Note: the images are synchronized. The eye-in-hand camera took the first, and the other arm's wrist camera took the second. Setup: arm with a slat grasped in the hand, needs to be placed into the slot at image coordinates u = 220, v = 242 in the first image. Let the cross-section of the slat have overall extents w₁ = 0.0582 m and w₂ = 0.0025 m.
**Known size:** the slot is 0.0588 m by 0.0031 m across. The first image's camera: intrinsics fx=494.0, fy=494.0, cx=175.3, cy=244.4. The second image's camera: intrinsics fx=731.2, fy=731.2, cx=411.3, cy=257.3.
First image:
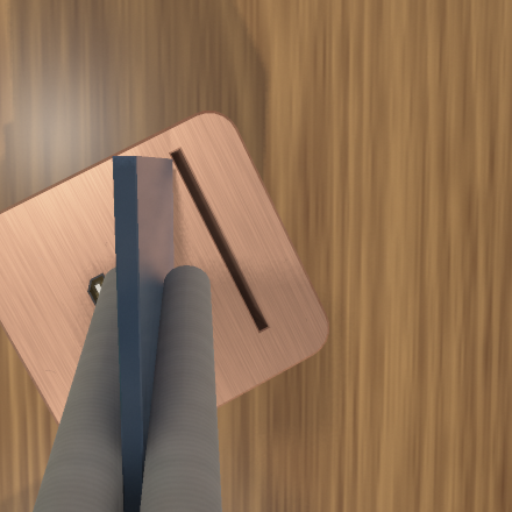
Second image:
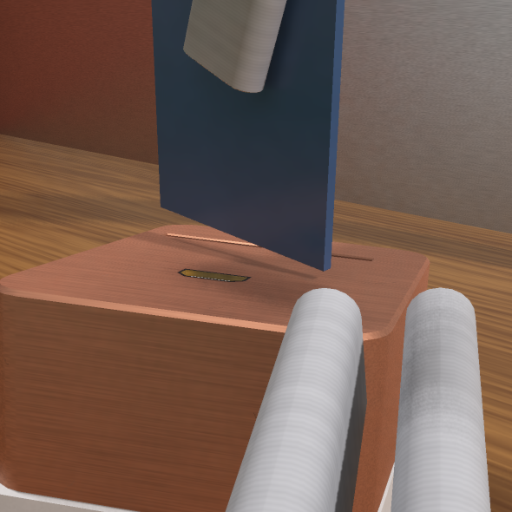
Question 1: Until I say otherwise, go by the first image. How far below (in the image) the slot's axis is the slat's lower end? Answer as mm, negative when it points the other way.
6.0
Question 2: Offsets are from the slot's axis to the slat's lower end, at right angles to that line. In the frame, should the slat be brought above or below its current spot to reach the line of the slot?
Above
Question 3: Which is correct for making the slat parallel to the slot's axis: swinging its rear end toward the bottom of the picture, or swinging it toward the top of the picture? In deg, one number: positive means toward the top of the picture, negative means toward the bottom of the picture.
6
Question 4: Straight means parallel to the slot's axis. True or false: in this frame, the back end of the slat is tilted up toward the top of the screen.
False
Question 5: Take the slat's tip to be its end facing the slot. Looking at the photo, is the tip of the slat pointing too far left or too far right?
It's pointing too far right.
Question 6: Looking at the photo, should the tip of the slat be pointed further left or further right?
It should be pointed further left.
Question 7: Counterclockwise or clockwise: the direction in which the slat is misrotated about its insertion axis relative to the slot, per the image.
clockwise
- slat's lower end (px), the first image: (169, 265)
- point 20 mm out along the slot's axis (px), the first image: (237, 246)
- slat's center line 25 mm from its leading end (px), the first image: (163, 287)
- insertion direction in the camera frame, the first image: [-0.12, -0.06, 0.99]
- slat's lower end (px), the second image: (239, 236)
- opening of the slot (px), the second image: (266, 246)
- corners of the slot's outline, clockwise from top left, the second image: (162, 235), (167, 233), (372, 258), (370, 260)
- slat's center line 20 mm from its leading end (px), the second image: (239, 158)
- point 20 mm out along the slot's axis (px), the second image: (270, 174)
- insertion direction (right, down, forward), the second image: [-0.10, 0.97, 0.20]
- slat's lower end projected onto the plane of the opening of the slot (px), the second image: (238, 257)
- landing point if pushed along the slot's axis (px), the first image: (167, 263)
